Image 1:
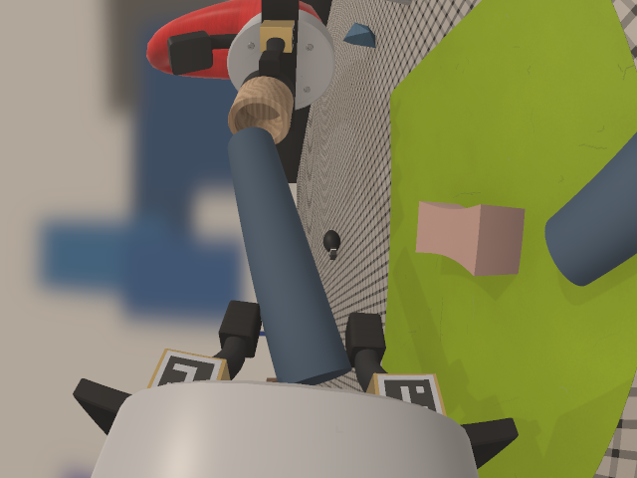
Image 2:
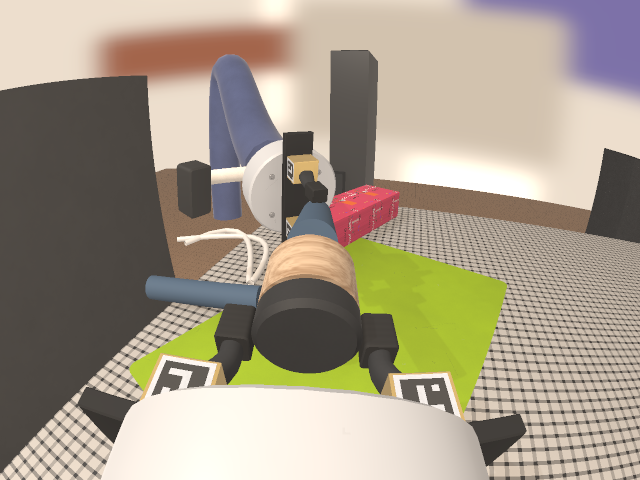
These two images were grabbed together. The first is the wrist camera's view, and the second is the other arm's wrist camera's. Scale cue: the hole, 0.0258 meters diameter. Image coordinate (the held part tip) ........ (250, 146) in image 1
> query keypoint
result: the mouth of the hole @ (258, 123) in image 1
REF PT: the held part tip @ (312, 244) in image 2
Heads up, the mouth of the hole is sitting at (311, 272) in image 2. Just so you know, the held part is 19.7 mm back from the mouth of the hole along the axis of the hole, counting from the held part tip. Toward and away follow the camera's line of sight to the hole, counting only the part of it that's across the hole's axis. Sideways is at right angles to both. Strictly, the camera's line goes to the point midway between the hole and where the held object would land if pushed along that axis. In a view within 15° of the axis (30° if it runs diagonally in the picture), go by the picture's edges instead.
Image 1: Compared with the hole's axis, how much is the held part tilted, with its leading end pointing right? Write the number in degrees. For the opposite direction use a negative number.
-18

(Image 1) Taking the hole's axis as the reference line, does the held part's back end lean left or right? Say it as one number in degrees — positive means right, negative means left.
18
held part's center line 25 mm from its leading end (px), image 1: (259, 182)
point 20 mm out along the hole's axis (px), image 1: (251, 146)
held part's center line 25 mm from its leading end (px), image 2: (313, 234)
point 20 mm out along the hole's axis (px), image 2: (312, 245)
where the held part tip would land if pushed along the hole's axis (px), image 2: (310, 271)
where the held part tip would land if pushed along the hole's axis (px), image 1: (257, 123)
